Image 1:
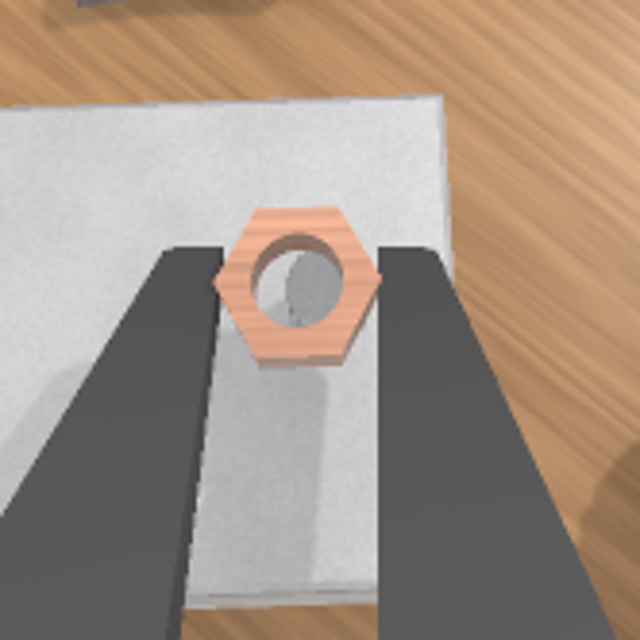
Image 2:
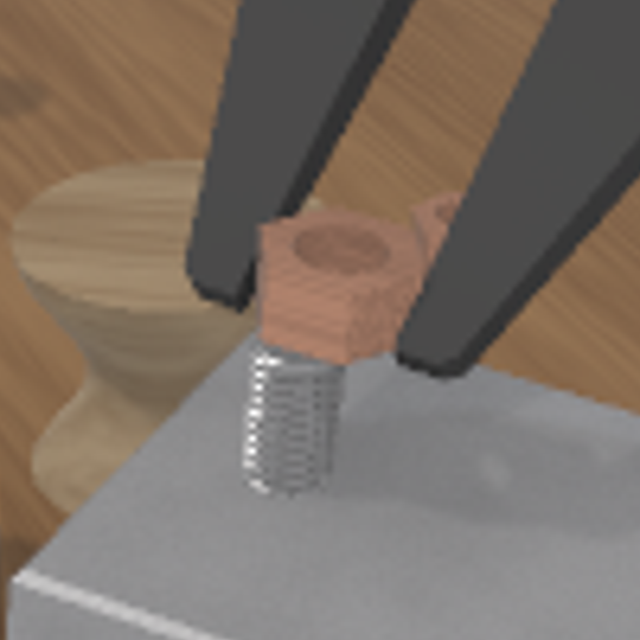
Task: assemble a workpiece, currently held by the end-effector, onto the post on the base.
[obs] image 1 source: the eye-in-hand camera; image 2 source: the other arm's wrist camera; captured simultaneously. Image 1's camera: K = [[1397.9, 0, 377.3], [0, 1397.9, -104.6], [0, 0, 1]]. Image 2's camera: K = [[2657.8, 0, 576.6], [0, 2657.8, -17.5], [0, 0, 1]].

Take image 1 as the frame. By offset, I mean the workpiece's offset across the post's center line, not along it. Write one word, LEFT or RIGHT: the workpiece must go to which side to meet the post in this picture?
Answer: RIGHT
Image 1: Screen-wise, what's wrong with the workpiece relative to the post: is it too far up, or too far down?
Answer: It's too far down on the screen.
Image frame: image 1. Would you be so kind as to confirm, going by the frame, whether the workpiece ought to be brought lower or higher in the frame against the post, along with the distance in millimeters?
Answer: Higher, 1.6 mm
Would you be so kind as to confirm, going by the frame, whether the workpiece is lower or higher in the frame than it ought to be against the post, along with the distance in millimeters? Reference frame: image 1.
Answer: Lower, 1.6 mm
